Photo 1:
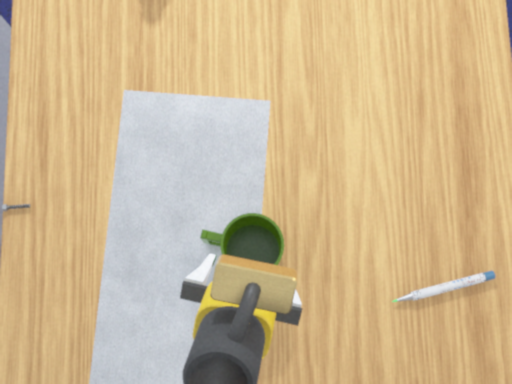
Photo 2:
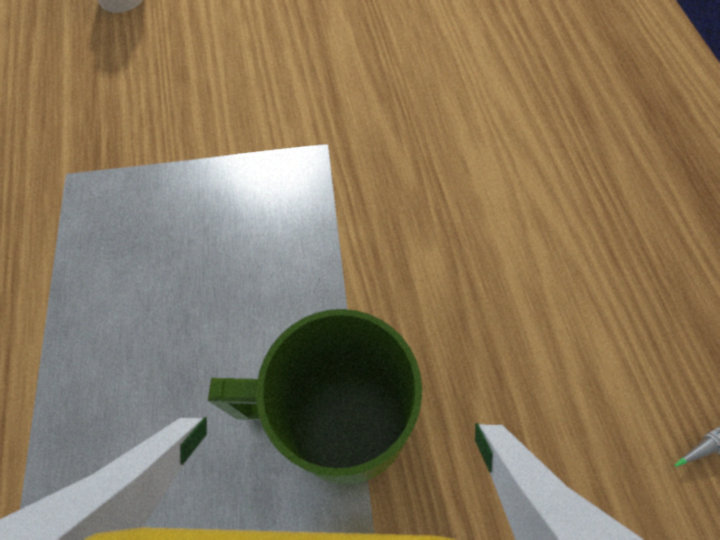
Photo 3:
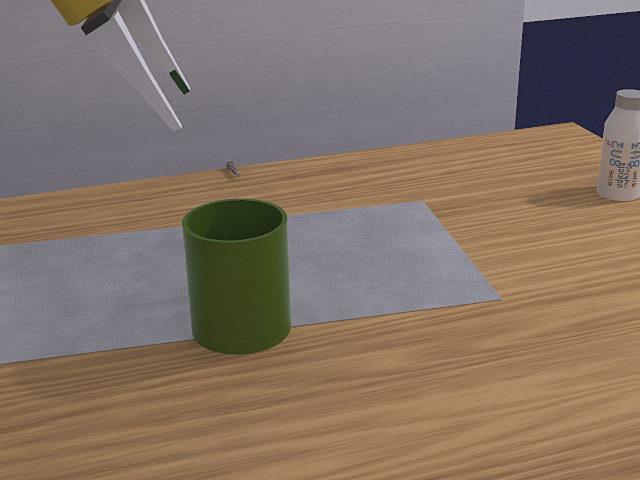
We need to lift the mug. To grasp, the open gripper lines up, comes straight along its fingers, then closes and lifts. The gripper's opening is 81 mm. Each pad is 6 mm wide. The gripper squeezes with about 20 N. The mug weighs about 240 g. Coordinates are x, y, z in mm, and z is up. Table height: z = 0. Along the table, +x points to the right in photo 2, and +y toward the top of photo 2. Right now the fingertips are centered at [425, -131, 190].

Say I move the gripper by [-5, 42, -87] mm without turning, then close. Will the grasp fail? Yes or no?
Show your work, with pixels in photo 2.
Open fingertips: [257, 362] and [422, 365]
Their height above the table: 103 mm
Way in: clear.
Between the pads: nothing. They close 4 mm short of it.
Answer: Yes

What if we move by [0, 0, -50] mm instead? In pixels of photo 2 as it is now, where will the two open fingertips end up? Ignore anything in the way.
[243, 443] and [451, 448]

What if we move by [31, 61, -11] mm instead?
[320, 259] and [539, 262]

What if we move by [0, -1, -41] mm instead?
[238, 444] and [454, 449]

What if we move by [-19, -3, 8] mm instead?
[130, 430] and [412, 437]
